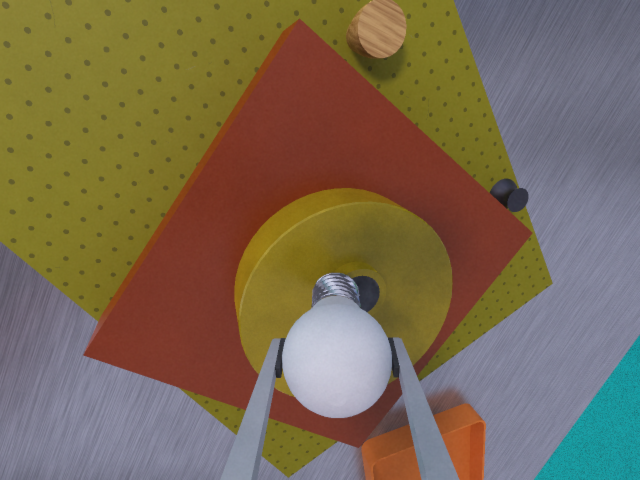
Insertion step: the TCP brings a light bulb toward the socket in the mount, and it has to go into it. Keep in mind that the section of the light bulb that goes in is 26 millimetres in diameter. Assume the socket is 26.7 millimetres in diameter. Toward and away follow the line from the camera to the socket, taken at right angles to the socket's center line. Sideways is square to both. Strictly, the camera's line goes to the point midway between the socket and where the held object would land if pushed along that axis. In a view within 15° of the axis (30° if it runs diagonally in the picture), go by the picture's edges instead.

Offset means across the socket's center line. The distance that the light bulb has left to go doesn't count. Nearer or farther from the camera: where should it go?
farther

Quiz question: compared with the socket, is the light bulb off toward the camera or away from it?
Toward it

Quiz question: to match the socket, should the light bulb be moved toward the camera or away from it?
Away from it

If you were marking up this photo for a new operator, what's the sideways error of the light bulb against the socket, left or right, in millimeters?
Left, 9.2 mm

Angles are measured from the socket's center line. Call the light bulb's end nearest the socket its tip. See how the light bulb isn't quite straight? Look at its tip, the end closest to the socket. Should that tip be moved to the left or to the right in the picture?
Left

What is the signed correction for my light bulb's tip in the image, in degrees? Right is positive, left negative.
-15.7°

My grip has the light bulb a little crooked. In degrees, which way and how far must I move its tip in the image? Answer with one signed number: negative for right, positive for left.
15.7°
